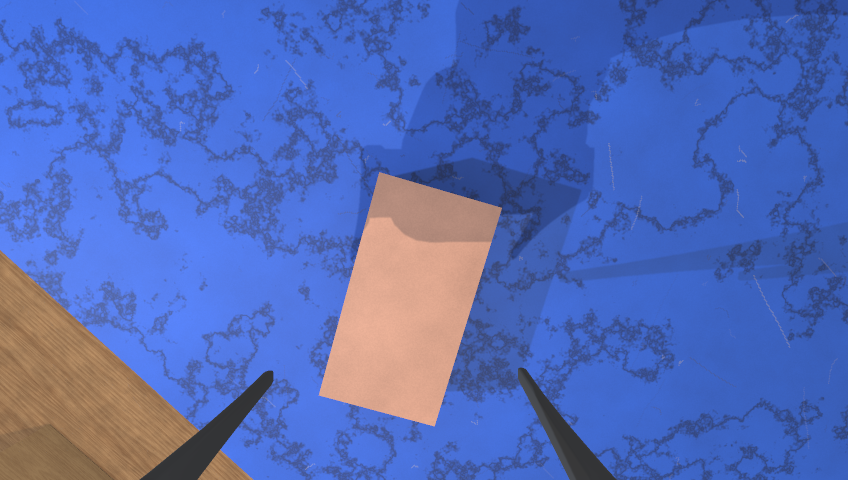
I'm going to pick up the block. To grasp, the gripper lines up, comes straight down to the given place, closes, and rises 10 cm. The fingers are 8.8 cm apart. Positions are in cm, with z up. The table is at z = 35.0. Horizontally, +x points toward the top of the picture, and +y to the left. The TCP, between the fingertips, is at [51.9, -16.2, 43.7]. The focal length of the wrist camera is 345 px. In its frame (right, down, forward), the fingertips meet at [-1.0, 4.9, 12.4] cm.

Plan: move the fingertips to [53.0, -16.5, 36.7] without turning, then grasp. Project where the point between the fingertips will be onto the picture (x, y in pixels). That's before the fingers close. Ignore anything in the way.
[410, 294]

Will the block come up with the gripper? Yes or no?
Yes

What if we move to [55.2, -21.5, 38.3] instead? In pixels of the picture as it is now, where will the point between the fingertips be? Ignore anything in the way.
[506, 258]

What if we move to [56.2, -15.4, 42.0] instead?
[376, 248]

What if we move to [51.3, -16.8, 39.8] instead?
[413, 345]
